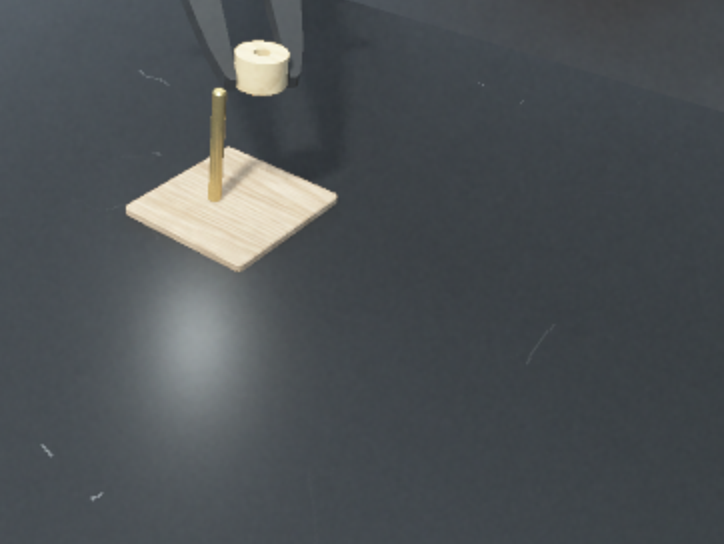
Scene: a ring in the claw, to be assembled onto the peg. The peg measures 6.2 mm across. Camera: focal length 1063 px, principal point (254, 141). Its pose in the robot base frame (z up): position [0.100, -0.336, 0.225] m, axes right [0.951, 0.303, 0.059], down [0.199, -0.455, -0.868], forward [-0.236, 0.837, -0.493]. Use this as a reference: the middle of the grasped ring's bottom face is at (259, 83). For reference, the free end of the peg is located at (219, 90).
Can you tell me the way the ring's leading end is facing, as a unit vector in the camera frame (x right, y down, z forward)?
[-0.06, 0.87, 0.49]

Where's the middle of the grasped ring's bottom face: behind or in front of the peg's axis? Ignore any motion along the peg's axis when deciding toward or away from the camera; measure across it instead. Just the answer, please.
in front

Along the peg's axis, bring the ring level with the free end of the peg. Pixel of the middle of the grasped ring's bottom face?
(258, 101)

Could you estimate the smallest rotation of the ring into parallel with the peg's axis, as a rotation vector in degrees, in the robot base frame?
[0, 0, 0]

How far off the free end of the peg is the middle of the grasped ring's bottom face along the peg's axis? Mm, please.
8.5 mm

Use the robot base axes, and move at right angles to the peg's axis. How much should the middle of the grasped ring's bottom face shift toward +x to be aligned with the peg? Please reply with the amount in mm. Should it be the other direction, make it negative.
-18.6

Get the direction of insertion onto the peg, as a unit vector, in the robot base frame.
[0.00, 0.00, -1.00]

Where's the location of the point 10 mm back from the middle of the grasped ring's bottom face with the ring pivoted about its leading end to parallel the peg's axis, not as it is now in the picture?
(261, 62)

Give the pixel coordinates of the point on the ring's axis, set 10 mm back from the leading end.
(261, 62)

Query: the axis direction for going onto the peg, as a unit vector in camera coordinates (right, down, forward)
[-0.06, 0.87, 0.49]
